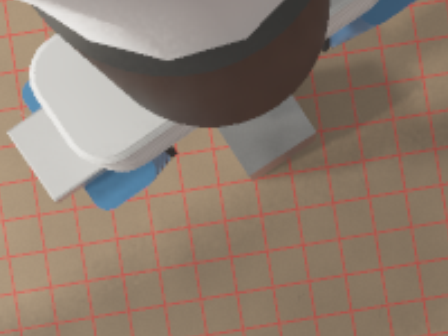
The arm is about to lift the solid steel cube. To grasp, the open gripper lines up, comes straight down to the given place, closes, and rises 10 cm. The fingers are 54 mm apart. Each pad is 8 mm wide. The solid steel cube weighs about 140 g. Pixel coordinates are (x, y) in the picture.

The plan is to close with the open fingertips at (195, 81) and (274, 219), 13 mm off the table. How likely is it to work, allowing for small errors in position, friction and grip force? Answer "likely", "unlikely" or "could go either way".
could go either way
